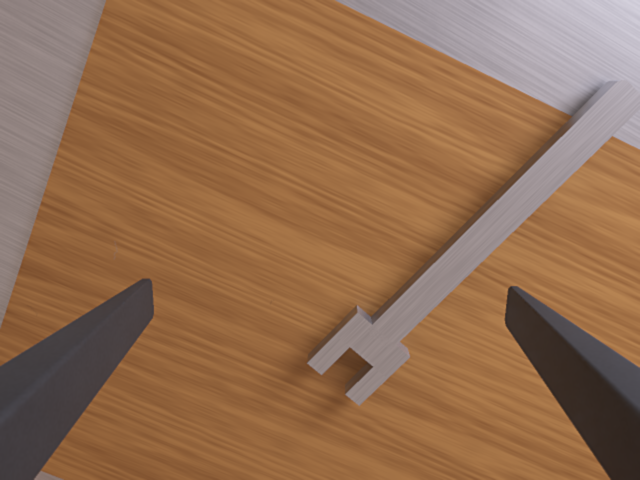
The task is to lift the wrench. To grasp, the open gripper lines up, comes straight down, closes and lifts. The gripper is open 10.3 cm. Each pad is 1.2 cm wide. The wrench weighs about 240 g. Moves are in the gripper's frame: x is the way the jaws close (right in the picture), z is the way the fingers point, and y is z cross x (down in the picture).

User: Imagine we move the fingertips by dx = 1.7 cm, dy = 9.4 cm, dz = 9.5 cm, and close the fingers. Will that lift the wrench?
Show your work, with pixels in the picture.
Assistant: Open fingertips: (258, 402) and (463, 407)
Their height above the table: 0.5 cm
Way in: clear.
The fingers overlap it by 0.4 cm from their tips.
They meet a corner or a slope.
That's too steep for friction to hold.
Answer: No

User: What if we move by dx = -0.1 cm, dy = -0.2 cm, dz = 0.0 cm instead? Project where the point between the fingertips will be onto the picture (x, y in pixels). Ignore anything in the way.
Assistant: (326, 294)

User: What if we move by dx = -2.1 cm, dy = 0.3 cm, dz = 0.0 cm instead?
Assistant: (258, 310)

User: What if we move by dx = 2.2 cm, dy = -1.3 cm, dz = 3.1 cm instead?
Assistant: (396, 231)
